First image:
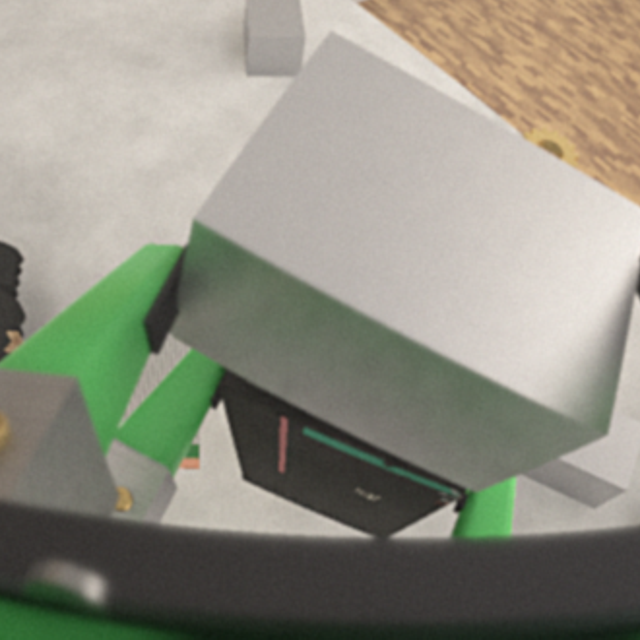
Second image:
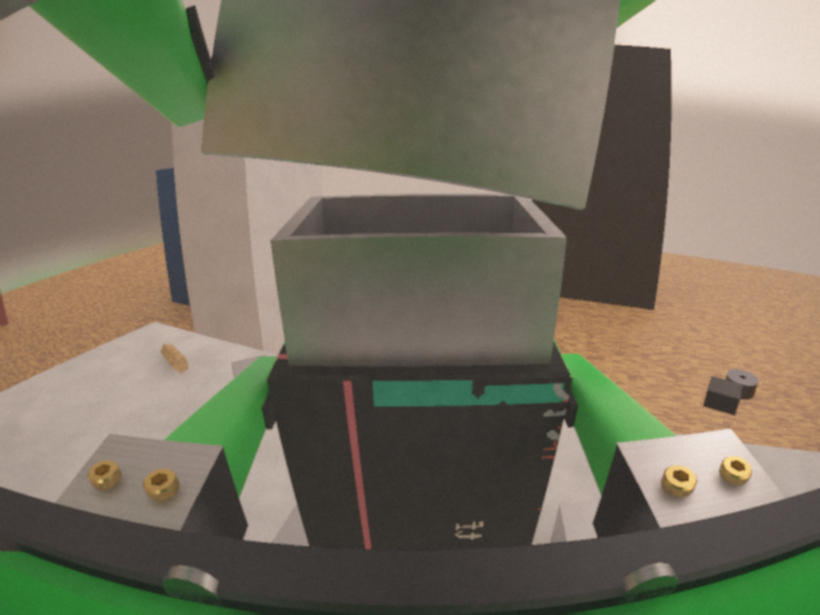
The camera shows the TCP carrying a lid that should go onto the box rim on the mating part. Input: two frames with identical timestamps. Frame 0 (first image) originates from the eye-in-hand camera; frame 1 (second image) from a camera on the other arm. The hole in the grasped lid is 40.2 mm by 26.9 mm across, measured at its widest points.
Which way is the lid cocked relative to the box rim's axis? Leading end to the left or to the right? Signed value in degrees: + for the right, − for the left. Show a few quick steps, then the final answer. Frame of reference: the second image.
Leading end at [396, 167]
20 mm back along its center line: [418, 25]
If it were straight, that would be at [393, 21]
The difference has a component of 25.8 px to the right
At about 7.6 px/mm, that's 25.8 / 7.6 = 3.4 mm
Its rear end leans asin(3.4 / 20) = 10° that way, so its leading end points to the left
=> -10
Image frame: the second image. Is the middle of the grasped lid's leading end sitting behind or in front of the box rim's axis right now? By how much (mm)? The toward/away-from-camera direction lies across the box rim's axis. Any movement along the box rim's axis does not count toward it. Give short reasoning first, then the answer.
The second image: leading end at [396, 167], box rim at [418, 211]
The first image: leading end at [368, 325], box rim at [395, 318]
Let g be the gap along the axis, d the offset away from the second image's camera, and s the offset to the right in the second image
s ≈ -3.0 mm
In the second image it looks 6.2 mm out along the axis: 0.97 g + 0.25 d + 0.01 s = 6.2
In the first image it looks -2.2 mm out along the axis: 0.41 g + 0.91 d + 0.01 s = -2.2
Solving: g = 8.0 mm, d = -6.0 mm
=> 6.0 mm in front
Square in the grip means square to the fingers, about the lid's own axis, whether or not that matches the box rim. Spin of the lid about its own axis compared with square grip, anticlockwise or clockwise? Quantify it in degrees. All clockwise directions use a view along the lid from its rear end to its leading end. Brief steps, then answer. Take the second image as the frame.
Across its leading end, its midline runs from [246, 149] to [548, 194]
Square in the fingers, that would run from [235, 152] to [526, 186]
So it's rolled about 21° clockwise
=> 21° clockwise
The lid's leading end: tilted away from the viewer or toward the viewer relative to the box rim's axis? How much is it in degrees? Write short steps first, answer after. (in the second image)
If it were straight, the lid would be seen about 81° from end-on
It's seen about 86° from end-on
Its rear end leans 86 - 81 = 5° away from the viewer, so its leading end points toward the viewer
=> 5° toward
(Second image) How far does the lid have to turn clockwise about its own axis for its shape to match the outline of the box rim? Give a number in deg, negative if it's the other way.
-1
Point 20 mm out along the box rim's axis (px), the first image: [421, 256]
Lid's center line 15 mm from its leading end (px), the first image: [409, 276]
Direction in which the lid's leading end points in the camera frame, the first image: [-0.36, 0.55, 0.75]
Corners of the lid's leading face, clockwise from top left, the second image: [200, 154], [276, 147], [525, 184], [584, 210]
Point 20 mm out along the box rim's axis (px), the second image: [416, 79]
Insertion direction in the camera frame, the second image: [0.02, 0.90, 0.44]
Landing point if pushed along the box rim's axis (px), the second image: [397, 222]
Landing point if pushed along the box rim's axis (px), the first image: [362, 345]
